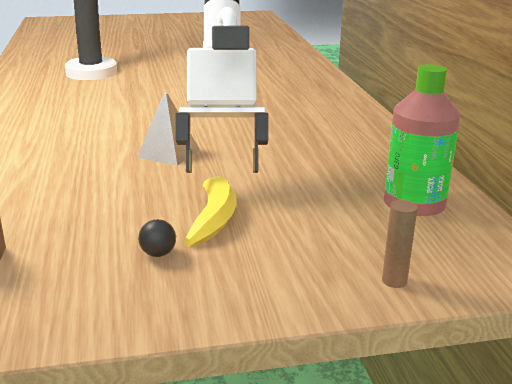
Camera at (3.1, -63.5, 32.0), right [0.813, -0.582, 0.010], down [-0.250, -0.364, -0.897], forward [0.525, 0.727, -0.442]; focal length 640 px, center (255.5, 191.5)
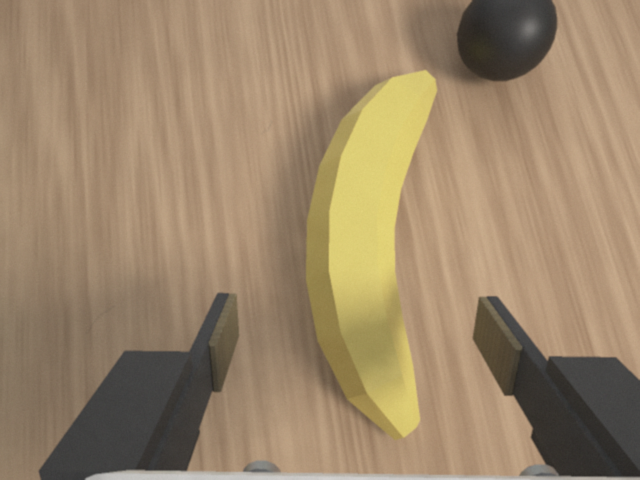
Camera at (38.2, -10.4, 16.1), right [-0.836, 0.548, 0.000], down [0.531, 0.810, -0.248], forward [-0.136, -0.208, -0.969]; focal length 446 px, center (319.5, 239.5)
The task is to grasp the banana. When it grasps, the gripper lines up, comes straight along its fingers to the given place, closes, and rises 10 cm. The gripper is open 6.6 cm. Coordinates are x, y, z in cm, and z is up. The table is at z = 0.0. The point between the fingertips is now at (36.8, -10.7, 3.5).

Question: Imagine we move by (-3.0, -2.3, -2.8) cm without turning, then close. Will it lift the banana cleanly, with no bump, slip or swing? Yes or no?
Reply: Yes
